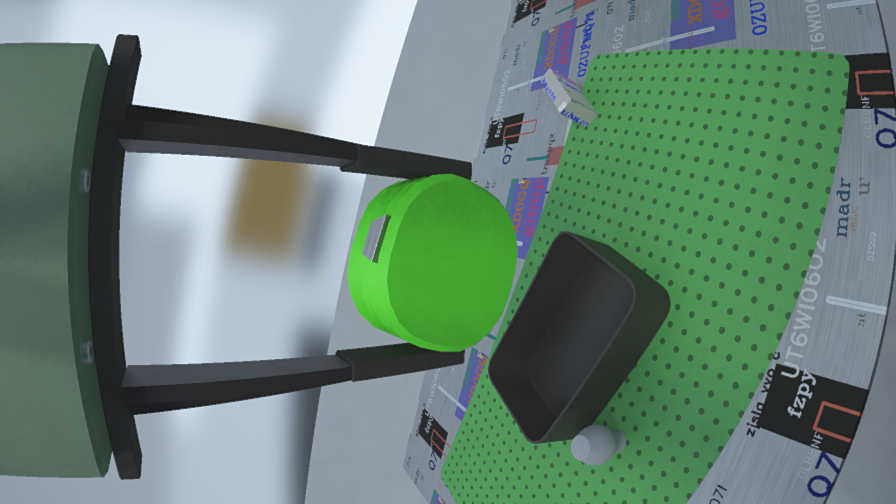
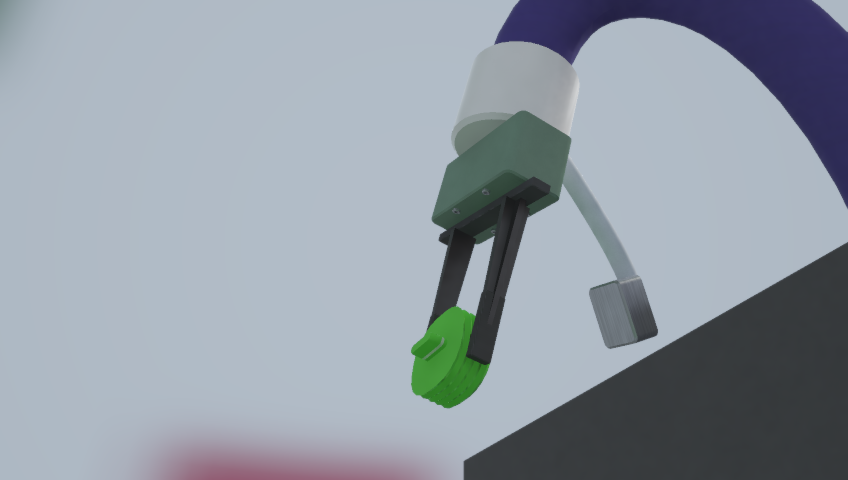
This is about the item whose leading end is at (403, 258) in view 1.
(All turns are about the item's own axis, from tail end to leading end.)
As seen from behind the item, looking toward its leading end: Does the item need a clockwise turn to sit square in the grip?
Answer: no
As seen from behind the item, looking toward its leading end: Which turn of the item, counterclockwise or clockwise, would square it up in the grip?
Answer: counterclockwise
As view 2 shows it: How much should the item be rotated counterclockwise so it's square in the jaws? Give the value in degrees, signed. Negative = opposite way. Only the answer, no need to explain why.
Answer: -17
